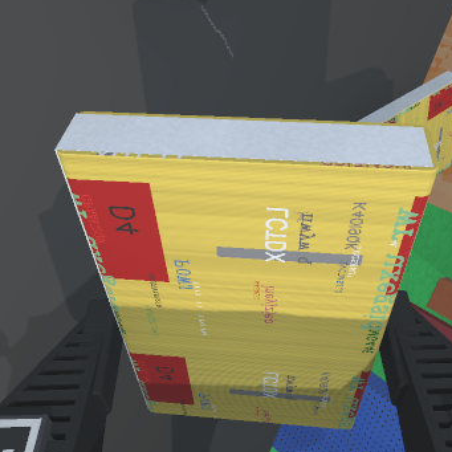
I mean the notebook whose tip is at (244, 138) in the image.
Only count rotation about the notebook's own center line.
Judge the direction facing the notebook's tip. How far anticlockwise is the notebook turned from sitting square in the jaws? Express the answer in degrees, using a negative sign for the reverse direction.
-7

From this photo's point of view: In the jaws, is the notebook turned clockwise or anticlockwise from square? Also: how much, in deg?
clockwise, 7°

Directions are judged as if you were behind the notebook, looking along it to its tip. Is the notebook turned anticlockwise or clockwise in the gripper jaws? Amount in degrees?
anticlockwise, 7°
